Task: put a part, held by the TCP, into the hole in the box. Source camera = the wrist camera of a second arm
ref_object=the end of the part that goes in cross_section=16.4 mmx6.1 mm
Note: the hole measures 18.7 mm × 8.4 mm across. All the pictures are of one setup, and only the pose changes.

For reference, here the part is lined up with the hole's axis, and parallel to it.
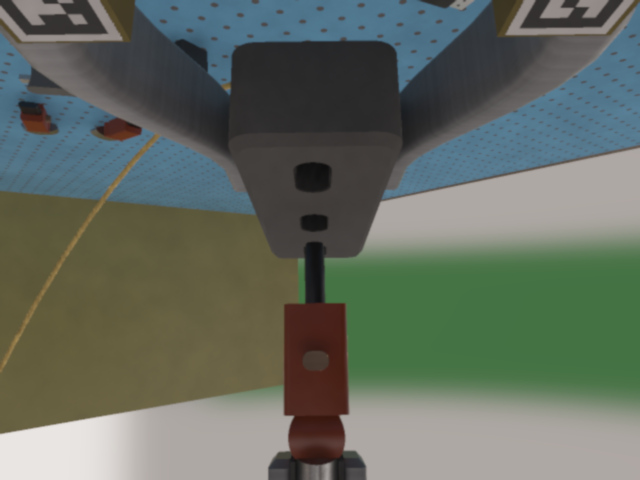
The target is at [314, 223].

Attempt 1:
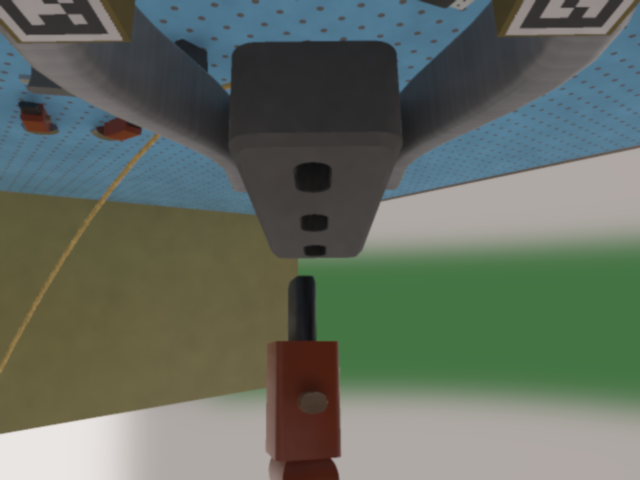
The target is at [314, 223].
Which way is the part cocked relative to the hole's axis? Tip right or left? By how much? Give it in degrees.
0 degrees
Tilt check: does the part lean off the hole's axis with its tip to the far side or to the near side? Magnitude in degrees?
0 degrees
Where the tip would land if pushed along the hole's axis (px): [301, 221]
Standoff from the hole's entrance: 18.5 mm

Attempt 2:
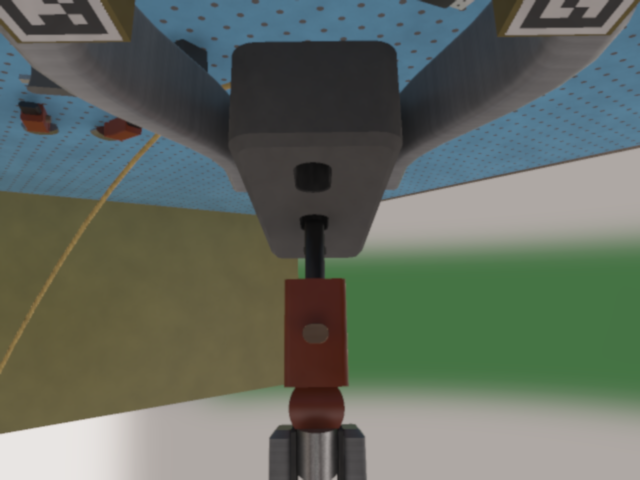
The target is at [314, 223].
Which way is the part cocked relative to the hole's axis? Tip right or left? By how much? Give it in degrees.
0 degrees
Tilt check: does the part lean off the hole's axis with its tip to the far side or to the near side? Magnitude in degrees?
0 degrees
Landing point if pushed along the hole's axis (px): [314, 224]
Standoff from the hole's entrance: 0.5 mm

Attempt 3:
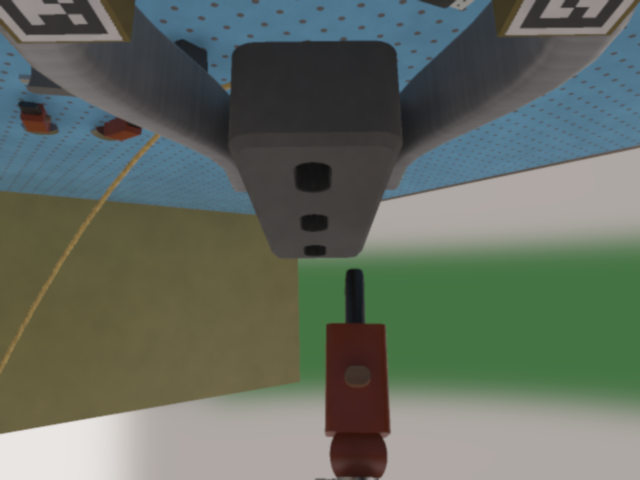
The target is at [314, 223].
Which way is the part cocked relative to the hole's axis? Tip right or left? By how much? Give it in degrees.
1 degree right
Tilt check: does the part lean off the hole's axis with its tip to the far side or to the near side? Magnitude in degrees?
12 degrees to the far side
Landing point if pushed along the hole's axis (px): [352, 232]
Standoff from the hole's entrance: 15.4 mm

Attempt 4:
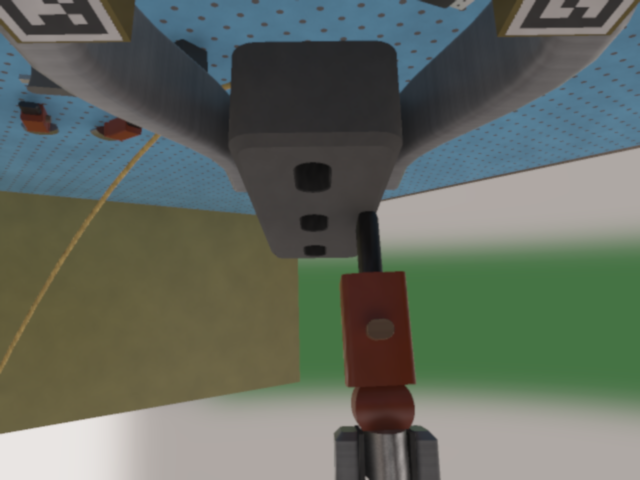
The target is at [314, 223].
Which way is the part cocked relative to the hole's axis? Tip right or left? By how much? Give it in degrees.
2 degrees left
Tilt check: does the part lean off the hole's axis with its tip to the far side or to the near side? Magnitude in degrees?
1 degree to the far side
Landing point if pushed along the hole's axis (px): [366, 217]
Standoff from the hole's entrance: 0.3 mm

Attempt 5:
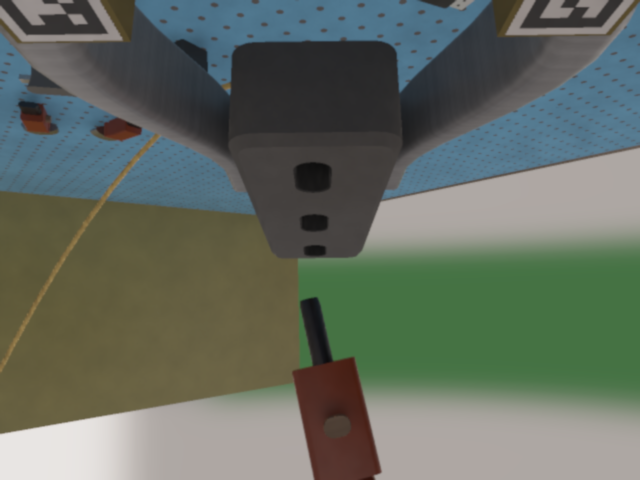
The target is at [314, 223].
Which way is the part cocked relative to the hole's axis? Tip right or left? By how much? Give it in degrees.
12 degrees left
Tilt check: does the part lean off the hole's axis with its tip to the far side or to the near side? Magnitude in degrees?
1 degree to the near side
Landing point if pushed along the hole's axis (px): [308, 222]
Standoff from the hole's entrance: 25.1 mm

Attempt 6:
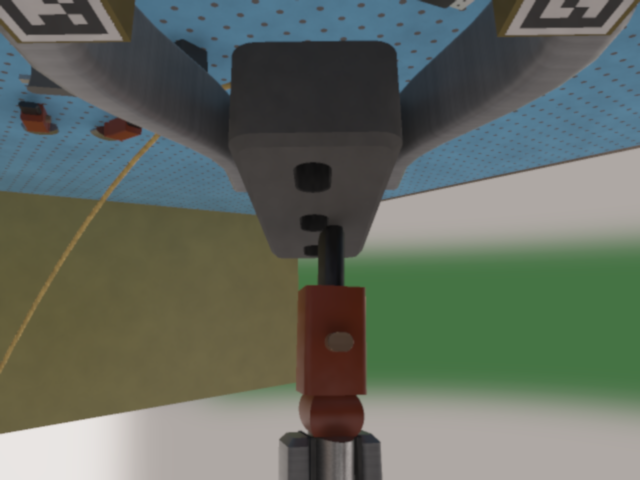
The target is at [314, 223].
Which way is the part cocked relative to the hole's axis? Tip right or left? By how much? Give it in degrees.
2 degrees right
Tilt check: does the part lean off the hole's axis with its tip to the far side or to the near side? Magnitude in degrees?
2 degrees to the near side
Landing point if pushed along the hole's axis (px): [330, 223]
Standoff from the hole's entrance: 2.5 mm

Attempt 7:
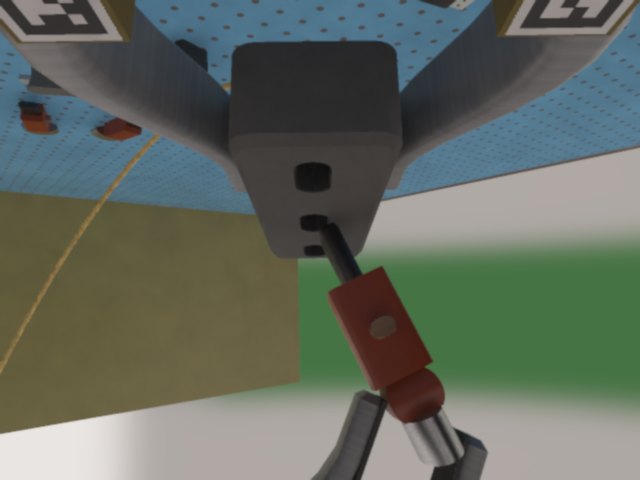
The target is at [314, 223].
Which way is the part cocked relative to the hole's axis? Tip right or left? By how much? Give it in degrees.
25 degrees left
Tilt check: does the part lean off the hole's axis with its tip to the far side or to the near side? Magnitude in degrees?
2 degrees to the far side
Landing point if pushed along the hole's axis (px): [327, 223]
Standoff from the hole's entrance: 2.7 mm
